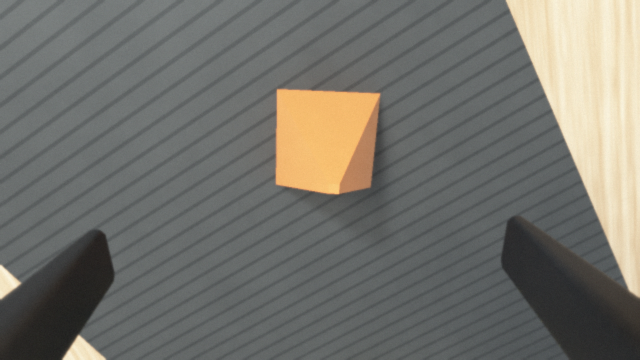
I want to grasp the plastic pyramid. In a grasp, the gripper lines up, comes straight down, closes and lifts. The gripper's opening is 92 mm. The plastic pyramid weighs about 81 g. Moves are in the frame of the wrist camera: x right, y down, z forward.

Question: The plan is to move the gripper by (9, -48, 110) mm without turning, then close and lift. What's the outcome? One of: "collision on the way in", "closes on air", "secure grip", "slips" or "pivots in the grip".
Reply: closes on air

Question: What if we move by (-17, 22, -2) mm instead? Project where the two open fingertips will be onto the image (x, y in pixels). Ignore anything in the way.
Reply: (33, 354) and (434, 338)

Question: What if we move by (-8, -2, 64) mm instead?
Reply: (169, 219) and (414, 212)

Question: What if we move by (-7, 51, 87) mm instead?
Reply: (188, 340) and (404, 332)

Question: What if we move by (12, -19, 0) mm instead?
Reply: (163, 172) and (555, 161)
